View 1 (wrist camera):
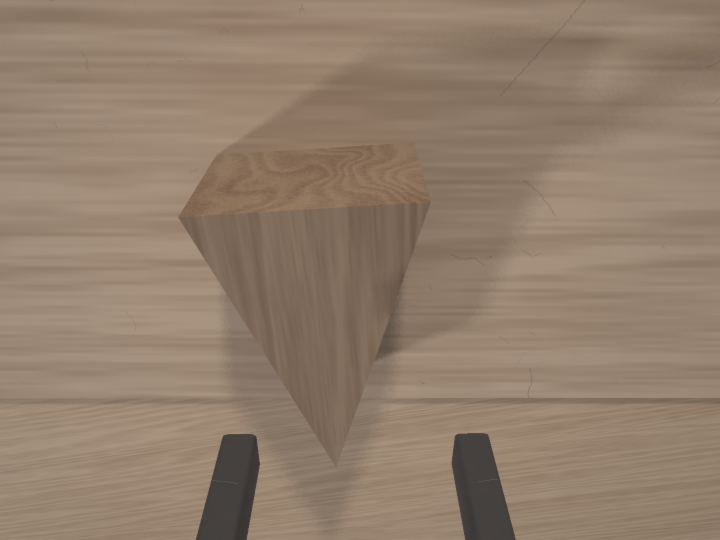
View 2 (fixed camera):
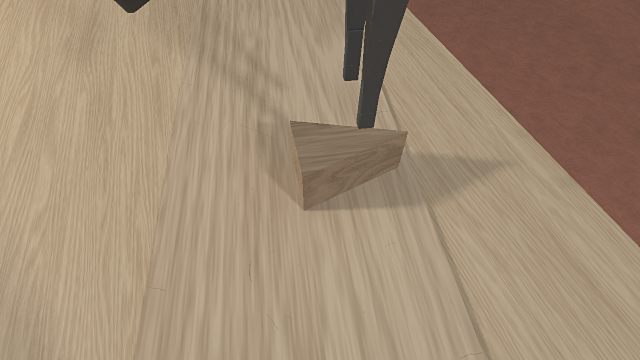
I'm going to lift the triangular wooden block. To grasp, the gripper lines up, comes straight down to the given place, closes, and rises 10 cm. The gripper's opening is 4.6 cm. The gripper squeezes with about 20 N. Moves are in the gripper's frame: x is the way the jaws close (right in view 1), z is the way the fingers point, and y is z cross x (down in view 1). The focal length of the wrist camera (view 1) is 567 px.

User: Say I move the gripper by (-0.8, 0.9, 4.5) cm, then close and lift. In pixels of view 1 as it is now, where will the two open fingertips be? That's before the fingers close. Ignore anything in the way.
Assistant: (255, 357) and (402, 357)

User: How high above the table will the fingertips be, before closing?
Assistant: 3.0 cm

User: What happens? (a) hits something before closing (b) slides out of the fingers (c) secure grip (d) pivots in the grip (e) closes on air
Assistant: c
